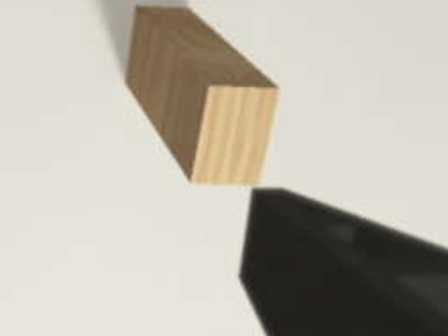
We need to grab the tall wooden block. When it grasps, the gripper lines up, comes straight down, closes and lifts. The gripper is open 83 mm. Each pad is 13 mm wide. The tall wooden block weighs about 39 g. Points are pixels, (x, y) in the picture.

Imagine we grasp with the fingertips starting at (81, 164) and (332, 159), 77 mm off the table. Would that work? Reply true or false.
true
